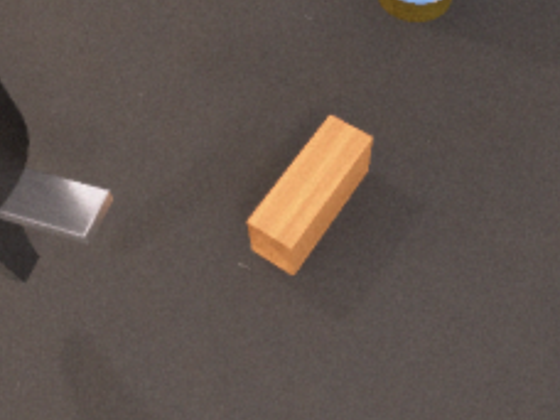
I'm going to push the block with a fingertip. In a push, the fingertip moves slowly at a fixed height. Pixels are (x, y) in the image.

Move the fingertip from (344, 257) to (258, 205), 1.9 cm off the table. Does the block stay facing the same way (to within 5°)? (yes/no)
no

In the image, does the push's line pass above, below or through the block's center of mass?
Below it

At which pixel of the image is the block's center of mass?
(312, 194)
